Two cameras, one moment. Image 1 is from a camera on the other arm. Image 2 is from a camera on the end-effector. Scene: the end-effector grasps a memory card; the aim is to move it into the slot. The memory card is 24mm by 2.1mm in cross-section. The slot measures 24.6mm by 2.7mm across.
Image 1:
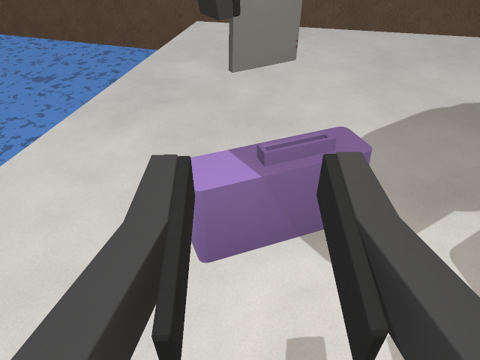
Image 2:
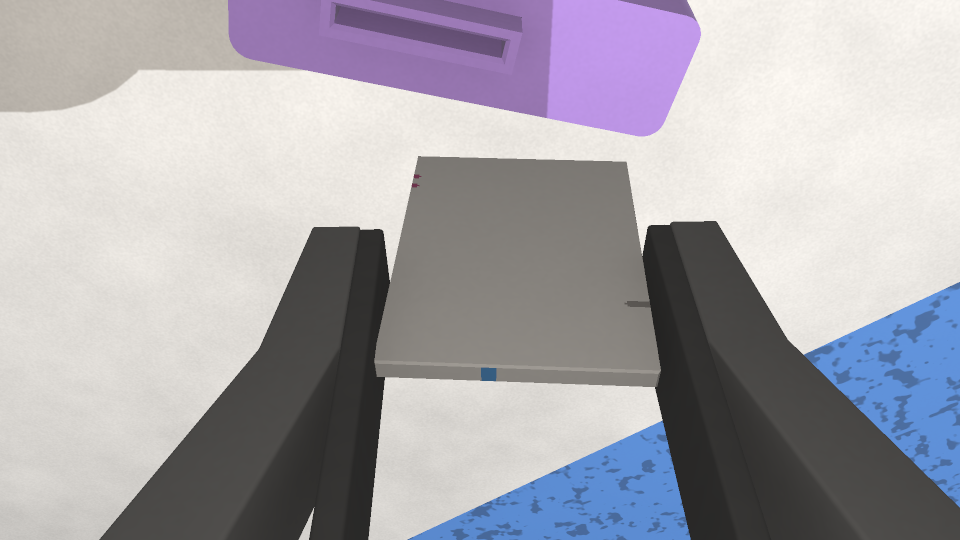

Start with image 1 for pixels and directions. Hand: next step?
Swing the memory card's rear end 2 degrees to the left, pivoting on its leading end. Twist it 12 degrees clockwise, as seen from its rear end. Shift the memory card 12.2 mm to the right and 6.9 mm away from the viewer. Then slide it straight in.
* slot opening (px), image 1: [297, 141]
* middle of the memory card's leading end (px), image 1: [263, 65]
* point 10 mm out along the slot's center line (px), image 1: [299, 115]
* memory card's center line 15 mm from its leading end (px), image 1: [266, 13]
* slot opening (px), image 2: [420, 34]
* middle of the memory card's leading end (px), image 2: [521, 165]
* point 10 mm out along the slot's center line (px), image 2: [415, 66]
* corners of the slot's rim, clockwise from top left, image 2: [335, 6], [505, 42], [501, 60], [333, 25]
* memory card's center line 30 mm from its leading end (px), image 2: [516, 357]
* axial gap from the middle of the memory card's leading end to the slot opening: 30.0 mm
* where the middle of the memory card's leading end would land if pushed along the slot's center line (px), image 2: [516, 49]
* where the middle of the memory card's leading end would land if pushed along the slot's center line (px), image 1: [262, 149]
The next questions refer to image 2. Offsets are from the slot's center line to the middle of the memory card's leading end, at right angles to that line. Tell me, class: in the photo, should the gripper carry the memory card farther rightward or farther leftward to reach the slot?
It should carry it farther leftward.
